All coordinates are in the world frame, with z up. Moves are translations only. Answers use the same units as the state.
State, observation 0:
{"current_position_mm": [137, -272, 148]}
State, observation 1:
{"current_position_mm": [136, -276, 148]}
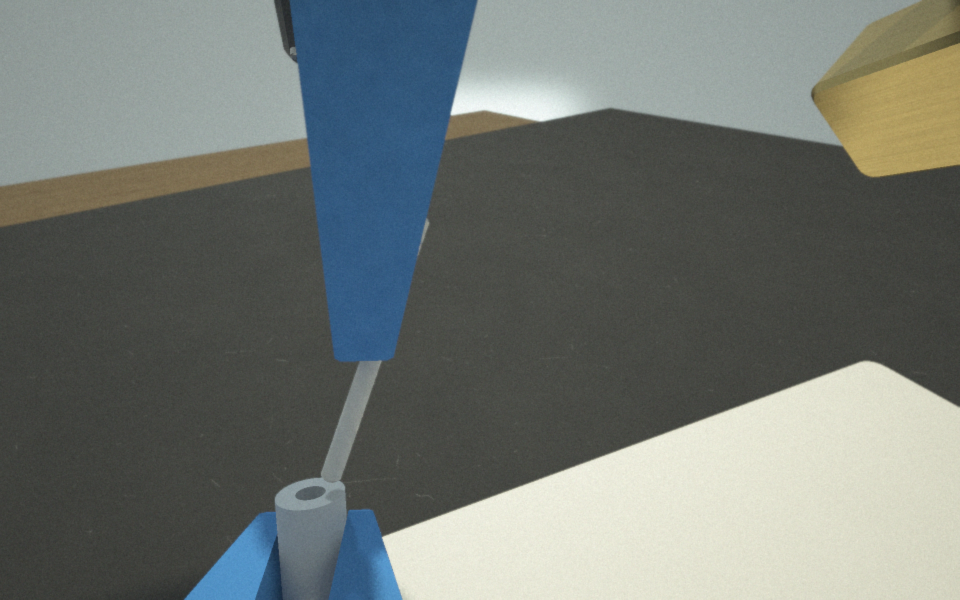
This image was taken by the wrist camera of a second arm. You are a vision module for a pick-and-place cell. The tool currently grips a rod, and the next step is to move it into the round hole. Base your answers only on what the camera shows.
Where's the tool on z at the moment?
148
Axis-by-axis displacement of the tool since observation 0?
[-1, -4, 0]
